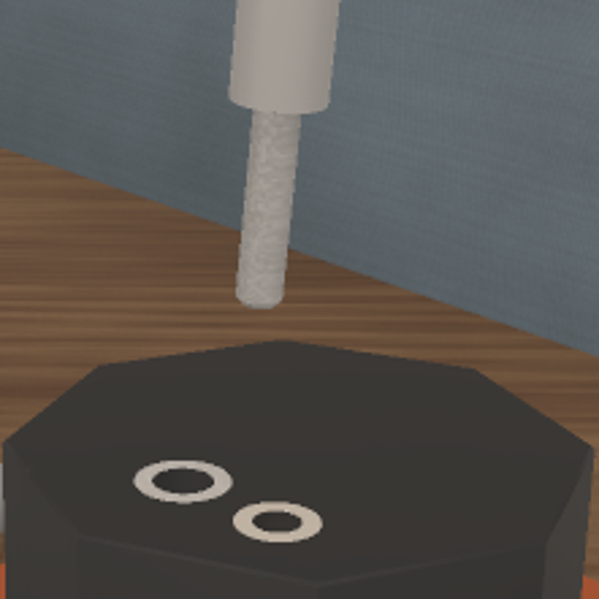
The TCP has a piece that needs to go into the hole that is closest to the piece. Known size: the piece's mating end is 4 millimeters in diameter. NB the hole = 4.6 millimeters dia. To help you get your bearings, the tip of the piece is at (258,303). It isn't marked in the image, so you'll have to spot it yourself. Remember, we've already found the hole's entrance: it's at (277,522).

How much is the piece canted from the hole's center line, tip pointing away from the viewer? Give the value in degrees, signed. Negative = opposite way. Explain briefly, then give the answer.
Tip at (258,303)
20 mm back along its center line: (280,76)
If it were straight, that would be at (264,74)
The difference has a component of 1.2 px toward the viewer
At about 2.66 px/mm, that's 1.2 / 2.66 = 0.5 mm
Its tail end leans asin(0.5 / 20) = 1° that way, so its tip points away from the viewer
Answer: 1
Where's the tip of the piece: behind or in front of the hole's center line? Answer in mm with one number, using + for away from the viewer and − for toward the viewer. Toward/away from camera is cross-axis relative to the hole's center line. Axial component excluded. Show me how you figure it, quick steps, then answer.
Tip at (258,303), hole at (277,522)
Gap along the axis ≈ 22.3 mm
Pushed straight in, it lands at (252,536)
Its miss has a component of 15.6 px toward the viewer
Scale that way ≈ 4.94 px/mm
Offset = 15.6 / 4.94 = 3.2 mm
Answer: -3.2
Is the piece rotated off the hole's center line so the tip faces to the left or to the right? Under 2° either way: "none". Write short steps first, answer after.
Tip at (258,303)
20 mm back along its center line: (280,76)
If it were straight, that would be at (264,74)
The difference has a component of 16.9 px to the right
At about 12.2 px/mm, that's 16.9 / 12.2 = 1.4 mm
Its tail end leans asin(1.4 / 20) = 4° that way, so its tip points to the left
Answer: left
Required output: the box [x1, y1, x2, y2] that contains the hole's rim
[252, 510, 302, 533]
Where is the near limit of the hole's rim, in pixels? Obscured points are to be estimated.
(277,533)
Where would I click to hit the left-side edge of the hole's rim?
(252,521)
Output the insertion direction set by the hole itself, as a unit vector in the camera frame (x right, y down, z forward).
[0.00, 0.94, 0.34]
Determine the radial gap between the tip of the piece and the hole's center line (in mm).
3.9
